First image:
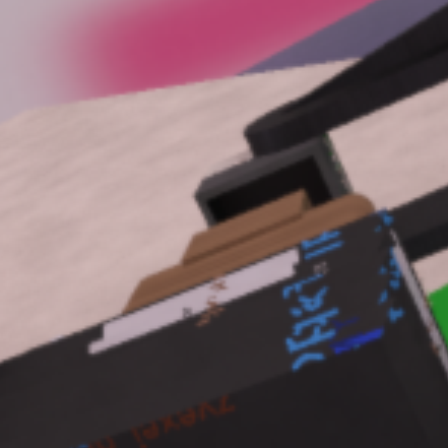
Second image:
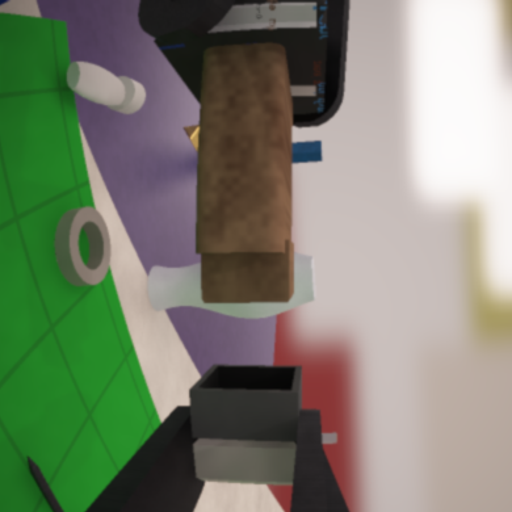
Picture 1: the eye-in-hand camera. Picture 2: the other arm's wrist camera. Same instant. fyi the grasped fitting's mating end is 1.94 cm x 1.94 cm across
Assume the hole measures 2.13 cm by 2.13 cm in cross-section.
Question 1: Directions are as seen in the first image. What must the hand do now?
It's lined up and straight, so slide it straight in.

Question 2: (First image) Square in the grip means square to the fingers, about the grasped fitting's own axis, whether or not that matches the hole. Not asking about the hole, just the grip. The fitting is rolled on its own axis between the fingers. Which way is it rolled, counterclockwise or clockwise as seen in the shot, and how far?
Counterclockwise, 22.2°
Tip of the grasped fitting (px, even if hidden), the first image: [274, 263]
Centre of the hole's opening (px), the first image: [283, 230]
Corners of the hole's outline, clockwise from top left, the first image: [204, 200], [313, 154], [360, 259], [254, 302]
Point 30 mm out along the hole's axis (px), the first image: [270, 290]
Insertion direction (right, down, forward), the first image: [-0.03, -0.21, 0.98]
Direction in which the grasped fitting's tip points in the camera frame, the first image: [-0.02, -0.22, 0.98]
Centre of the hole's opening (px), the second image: [250, 376]
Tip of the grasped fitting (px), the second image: [251, 299]
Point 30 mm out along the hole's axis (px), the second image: [249, 253]
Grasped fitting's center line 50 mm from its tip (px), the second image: [253, 98]
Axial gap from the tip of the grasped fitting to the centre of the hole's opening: 19 mm
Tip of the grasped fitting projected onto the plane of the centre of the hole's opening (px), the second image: [252, 376]
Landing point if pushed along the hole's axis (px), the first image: [281, 227]

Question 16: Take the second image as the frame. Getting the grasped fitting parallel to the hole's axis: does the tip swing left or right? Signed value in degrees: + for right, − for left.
-0.2
